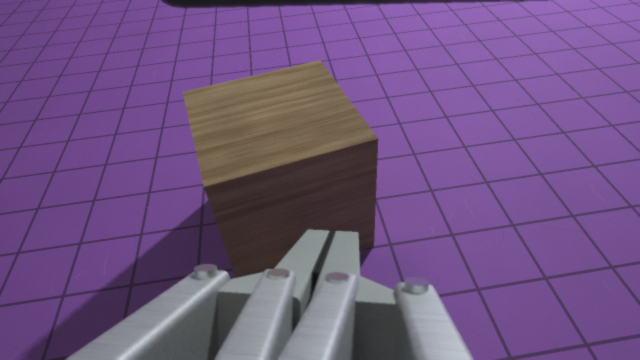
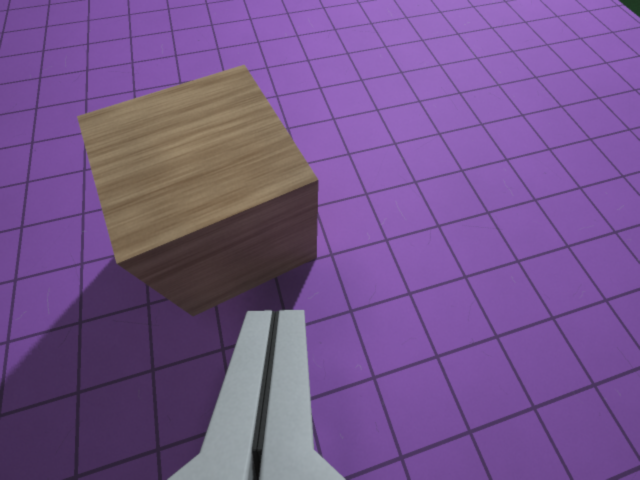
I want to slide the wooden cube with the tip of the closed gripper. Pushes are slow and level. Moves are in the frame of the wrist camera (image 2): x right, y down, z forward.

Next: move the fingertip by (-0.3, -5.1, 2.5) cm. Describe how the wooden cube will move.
It slides, and turns counterclockwise by about 25° (seen from above).

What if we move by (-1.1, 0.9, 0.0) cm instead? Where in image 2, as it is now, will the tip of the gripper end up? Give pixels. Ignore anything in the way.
(238, 368)

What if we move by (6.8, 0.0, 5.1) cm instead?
(444, 302)

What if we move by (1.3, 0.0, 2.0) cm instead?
(322, 319)

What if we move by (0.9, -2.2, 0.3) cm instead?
(309, 259)
